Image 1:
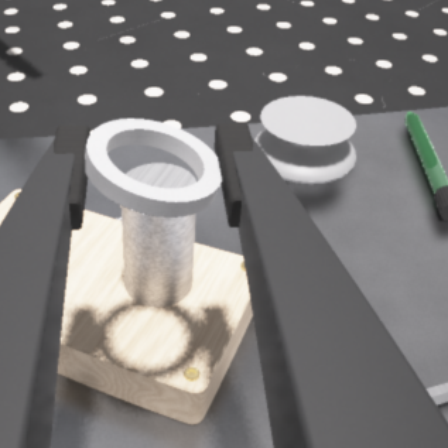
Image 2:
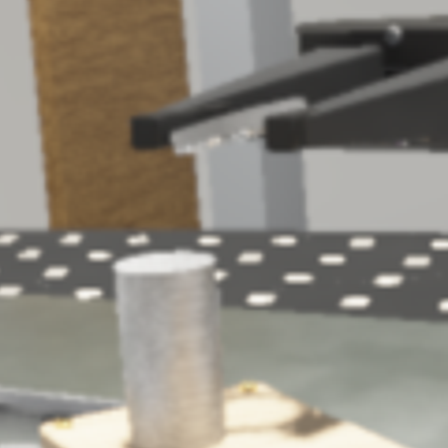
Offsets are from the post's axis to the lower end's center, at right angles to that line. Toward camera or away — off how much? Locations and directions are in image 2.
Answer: 21 mm away from the camera.

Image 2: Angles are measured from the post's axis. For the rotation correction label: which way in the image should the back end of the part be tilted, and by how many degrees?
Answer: Right, 11°

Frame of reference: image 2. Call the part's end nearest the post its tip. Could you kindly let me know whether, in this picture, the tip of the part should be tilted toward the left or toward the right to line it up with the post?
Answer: The tip should be tilted toward the left.

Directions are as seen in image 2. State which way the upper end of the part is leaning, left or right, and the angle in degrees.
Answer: Left, 11 degrees

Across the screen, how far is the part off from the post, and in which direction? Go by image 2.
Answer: 20 mm to the right

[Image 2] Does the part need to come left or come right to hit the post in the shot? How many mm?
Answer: Left, 20 mm

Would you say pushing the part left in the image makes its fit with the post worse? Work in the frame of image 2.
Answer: No

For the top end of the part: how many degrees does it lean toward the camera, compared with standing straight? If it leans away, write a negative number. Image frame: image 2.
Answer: -9°
